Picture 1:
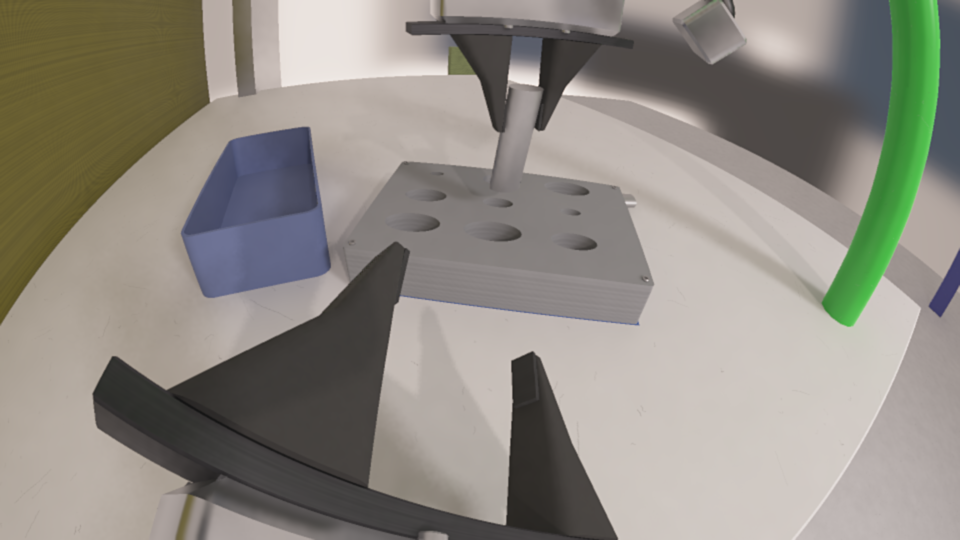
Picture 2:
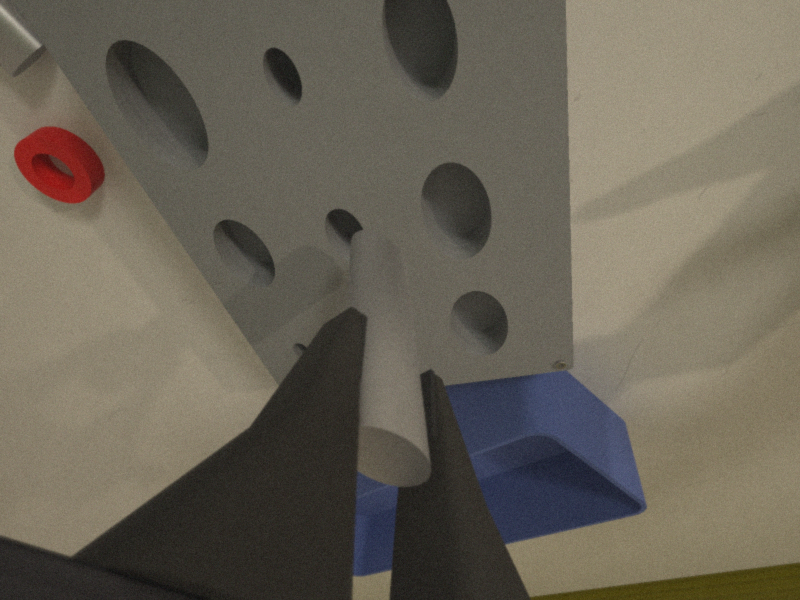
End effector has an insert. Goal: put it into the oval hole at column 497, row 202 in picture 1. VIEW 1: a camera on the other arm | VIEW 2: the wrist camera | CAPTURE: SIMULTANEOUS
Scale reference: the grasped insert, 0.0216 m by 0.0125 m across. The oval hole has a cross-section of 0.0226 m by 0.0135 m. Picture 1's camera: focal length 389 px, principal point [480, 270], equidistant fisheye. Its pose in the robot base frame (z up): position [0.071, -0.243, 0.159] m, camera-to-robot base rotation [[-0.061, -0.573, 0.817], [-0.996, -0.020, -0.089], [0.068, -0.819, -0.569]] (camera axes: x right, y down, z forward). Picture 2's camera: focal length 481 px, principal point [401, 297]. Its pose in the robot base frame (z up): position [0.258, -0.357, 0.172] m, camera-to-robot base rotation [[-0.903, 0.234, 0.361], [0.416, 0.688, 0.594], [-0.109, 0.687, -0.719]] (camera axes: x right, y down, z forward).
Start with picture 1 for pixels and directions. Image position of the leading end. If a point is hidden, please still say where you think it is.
[504, 187]
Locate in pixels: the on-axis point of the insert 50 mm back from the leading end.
[518, 120]
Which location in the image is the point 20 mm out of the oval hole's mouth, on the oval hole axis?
[500, 178]
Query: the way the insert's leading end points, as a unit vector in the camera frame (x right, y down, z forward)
[-0.14, 0.68, 0.72]
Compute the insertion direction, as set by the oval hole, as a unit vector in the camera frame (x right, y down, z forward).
[-0.06, 0.77, 0.63]
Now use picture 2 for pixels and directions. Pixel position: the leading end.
[379, 256]
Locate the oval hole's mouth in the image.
[346, 236]
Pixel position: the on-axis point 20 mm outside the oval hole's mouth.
[338, 272]
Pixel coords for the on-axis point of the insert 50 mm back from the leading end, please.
[383, 371]
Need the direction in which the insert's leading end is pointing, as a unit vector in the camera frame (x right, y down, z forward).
[-0.05, -0.58, 0.81]
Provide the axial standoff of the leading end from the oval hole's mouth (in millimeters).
20.8 mm
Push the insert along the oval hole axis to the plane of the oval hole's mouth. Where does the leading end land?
[383, 218]
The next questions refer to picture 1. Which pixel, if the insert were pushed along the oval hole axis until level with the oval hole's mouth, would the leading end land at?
[501, 213]
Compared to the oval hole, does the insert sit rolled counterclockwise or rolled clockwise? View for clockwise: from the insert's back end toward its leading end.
Counterclockwise
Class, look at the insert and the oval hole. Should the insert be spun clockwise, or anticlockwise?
clockwise
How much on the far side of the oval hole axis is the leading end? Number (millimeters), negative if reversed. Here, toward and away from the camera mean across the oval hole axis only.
-14.8
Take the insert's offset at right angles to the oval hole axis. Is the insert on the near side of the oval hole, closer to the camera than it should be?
Yes
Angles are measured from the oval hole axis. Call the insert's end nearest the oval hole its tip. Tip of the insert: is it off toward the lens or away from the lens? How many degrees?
Away from the lens, 6.8°
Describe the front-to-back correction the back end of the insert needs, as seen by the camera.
Leaning away from the camera
